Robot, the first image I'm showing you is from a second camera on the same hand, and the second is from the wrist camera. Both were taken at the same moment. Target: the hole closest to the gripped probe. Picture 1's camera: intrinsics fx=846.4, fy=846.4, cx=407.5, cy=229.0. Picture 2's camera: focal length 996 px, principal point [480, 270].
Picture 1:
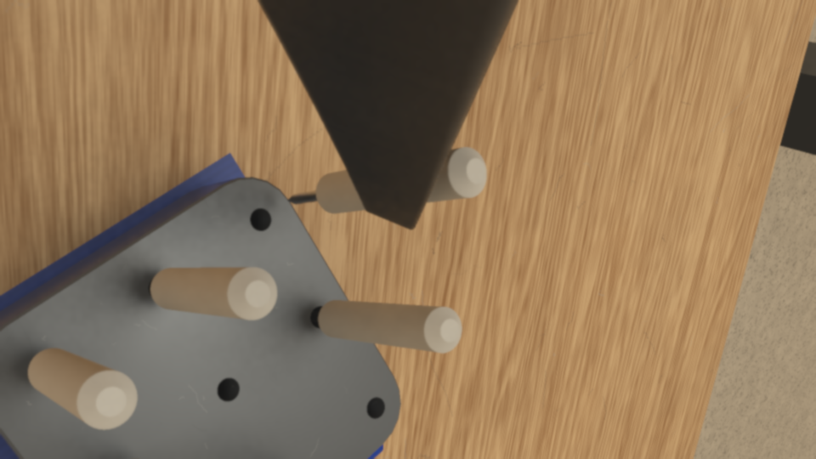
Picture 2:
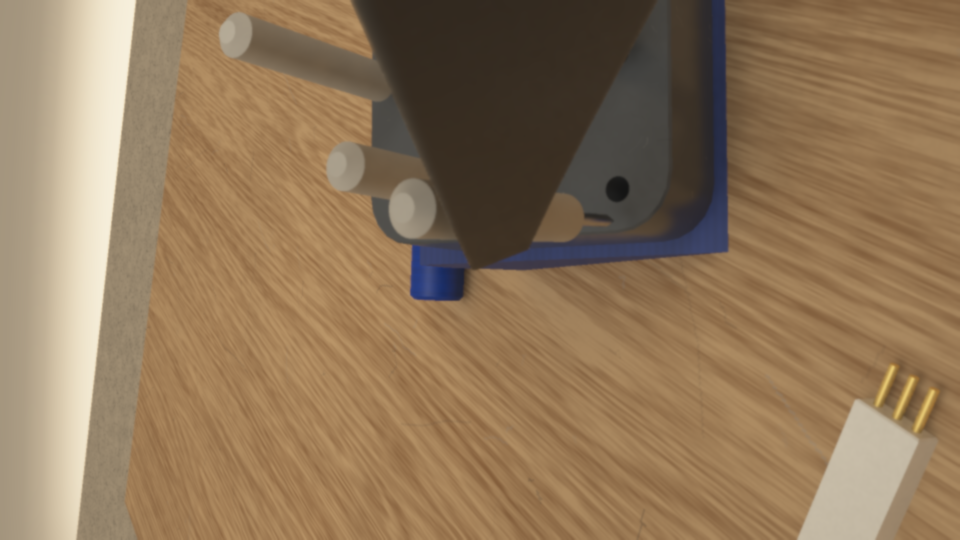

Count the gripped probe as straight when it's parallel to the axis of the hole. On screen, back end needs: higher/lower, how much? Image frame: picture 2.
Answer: Higher, 4°
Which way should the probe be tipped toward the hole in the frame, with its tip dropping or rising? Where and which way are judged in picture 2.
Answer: dropping
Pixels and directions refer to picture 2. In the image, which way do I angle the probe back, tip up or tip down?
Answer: Tip down
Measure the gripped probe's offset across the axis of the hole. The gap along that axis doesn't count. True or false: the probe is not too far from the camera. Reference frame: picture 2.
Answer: True
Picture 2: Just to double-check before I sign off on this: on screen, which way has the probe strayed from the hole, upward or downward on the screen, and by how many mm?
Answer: Downward, 5 mm
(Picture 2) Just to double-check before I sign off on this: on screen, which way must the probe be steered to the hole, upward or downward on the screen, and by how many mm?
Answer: Upward, 5 mm
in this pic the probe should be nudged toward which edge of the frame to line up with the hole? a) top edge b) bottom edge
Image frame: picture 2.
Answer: a
